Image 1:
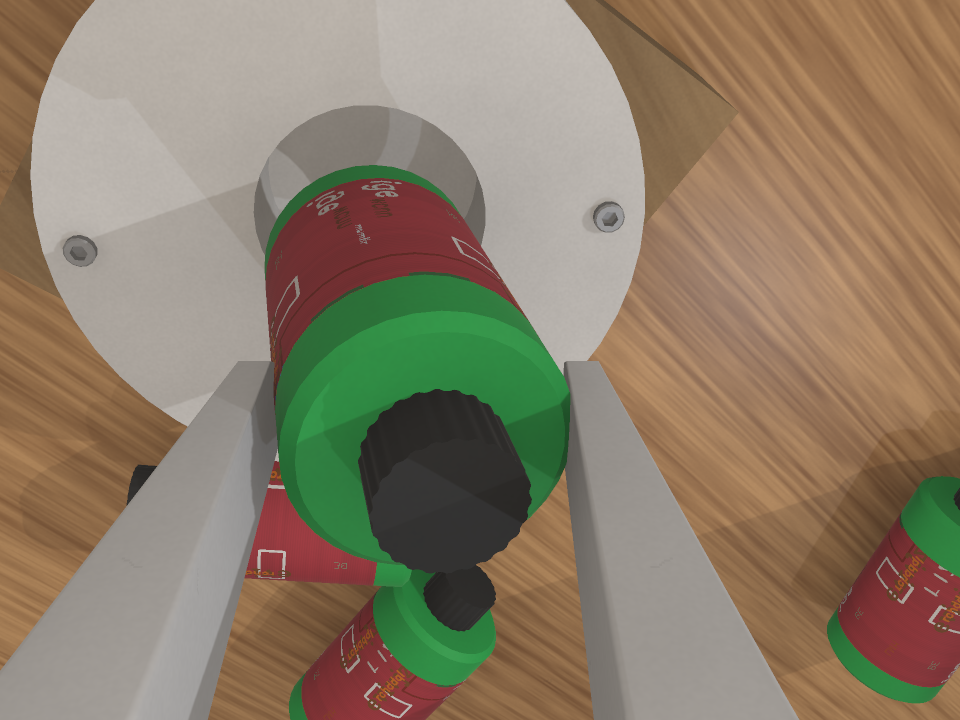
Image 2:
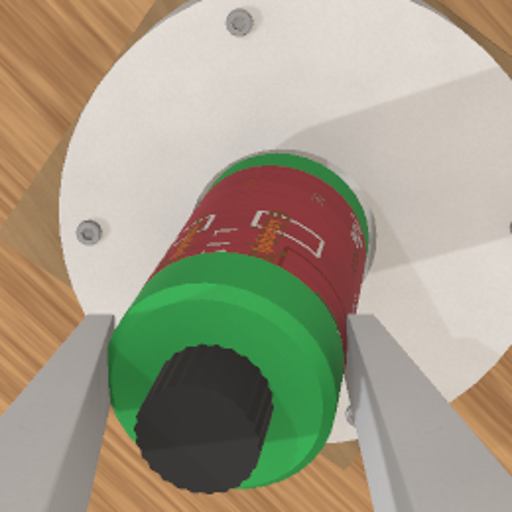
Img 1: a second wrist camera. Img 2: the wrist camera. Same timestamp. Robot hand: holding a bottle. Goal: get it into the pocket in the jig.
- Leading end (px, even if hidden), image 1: (369, 263)
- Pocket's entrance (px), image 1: (371, 219)
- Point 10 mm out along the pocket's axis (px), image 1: (369, 239)
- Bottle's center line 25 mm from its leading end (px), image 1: (387, 316)
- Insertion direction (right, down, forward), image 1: [-0.07, -0.52, 0.85]
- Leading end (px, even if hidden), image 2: (283, 231)
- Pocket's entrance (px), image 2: (282, 239)
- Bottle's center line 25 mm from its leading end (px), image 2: (264, 278)
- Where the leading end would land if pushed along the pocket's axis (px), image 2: (284, 218)
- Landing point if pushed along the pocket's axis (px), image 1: (370, 244)

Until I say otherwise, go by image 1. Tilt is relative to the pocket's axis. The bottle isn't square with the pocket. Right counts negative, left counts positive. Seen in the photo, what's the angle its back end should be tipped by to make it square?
8°

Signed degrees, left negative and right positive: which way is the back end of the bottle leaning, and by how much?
+8°

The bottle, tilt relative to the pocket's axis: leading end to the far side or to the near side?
Far side

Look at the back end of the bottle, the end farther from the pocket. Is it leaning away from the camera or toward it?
Toward it

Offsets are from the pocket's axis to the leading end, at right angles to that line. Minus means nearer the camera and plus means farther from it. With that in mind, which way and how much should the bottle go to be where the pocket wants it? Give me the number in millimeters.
-5.6 mm

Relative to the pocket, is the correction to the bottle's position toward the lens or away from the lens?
Toward the lens

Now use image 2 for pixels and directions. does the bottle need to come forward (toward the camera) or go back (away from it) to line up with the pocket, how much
back, 5.6 mm

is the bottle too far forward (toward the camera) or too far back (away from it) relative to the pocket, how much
too far forward, 5.6 mm
